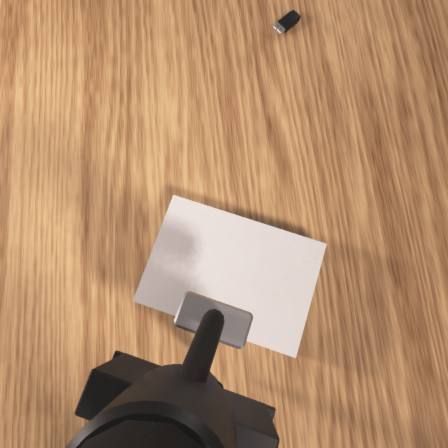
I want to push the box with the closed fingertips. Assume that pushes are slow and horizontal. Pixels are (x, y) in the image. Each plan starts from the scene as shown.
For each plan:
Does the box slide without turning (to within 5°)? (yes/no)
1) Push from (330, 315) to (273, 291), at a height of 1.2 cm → yes
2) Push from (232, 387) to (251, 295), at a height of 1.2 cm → no
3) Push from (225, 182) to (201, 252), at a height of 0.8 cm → no
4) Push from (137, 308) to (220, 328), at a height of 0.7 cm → yes
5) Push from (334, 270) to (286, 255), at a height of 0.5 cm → no
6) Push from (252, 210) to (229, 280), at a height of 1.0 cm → yes
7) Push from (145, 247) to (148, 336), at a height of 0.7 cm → no
